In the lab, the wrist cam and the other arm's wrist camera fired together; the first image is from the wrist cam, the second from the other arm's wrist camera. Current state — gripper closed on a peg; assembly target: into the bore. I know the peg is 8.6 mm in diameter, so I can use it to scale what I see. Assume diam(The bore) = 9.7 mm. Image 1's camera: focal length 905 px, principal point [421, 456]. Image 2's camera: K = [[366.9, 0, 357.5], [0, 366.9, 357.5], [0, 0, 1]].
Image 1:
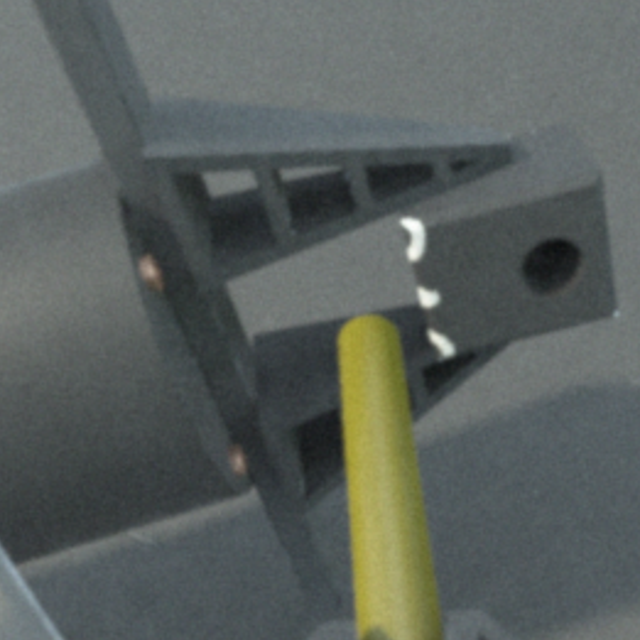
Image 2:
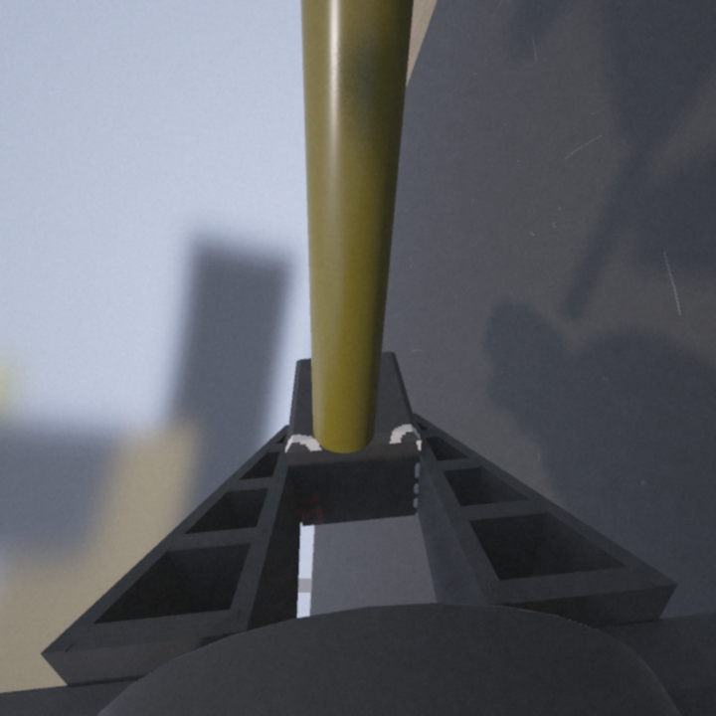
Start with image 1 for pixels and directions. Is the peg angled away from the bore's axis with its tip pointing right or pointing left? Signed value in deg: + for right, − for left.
0

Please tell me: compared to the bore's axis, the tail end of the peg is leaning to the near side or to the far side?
far side

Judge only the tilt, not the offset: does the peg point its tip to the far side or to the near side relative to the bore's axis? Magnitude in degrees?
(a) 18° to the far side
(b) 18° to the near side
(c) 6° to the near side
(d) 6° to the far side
c
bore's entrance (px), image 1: [553, 268]
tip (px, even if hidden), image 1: [368, 338]
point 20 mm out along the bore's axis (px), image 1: [581, 334]
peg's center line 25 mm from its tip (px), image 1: [381, 455]
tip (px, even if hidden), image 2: [344, 433]
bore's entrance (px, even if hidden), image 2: [349, 373]
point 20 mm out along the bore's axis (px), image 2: [342, 289]
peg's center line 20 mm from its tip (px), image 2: [347, 304]
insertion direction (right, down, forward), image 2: [0.05, 0.83, 0.55]
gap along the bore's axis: 10.2 mm
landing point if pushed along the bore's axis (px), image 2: [348, 479]
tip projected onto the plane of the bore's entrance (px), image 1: [366, 304]

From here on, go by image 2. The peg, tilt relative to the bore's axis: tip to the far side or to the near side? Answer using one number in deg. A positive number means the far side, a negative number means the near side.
0

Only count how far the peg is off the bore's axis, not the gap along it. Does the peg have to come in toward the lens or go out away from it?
out
